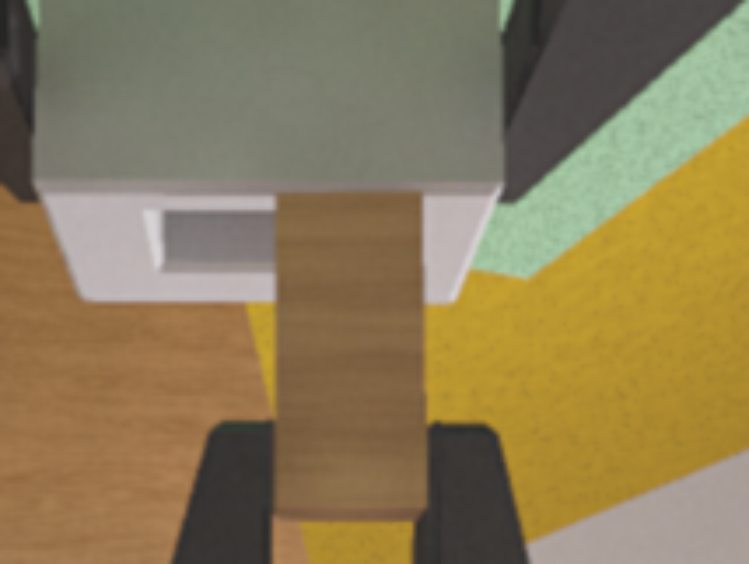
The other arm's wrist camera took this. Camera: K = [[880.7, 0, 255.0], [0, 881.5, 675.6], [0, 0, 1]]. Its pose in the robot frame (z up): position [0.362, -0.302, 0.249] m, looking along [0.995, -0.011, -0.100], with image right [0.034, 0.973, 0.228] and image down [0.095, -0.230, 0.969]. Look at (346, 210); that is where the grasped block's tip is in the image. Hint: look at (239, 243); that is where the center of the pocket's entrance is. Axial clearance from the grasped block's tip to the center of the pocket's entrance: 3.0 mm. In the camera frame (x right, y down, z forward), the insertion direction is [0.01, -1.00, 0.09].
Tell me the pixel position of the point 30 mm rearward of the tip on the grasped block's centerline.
(347, 489)

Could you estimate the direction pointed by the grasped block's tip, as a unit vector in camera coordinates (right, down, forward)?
[0.00, -1.00, 0.08]

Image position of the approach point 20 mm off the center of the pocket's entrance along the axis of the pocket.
(237, 407)

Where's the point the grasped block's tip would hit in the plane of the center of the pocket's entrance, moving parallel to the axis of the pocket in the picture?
(346, 182)

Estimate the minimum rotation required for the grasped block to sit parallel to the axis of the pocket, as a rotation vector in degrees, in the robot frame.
[0, -1, 0]

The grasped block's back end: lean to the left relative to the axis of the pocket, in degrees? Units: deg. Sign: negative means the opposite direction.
0

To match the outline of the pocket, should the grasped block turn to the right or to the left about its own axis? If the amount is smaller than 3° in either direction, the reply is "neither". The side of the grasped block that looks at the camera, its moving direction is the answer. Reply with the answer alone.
neither

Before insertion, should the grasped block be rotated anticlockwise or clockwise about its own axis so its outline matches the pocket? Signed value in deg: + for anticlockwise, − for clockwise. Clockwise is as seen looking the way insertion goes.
0

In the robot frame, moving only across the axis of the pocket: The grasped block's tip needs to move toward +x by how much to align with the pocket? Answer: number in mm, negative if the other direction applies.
10.7

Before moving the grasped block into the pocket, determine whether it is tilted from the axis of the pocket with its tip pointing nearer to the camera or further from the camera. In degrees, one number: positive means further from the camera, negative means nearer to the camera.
-1

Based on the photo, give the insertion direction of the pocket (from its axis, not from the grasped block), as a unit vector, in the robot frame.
[0.00, 0.24, -0.97]

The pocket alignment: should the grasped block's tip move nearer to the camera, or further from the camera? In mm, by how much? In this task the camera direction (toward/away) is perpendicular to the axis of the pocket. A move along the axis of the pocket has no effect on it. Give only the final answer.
Further, 10.7 mm

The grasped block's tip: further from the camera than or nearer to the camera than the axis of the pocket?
Nearer

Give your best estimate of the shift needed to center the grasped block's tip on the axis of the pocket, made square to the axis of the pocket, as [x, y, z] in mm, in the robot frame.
[10.7, -11.5, -2.8]

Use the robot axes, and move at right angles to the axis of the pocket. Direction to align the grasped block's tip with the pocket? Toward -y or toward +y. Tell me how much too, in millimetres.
-y, 11.5 mm
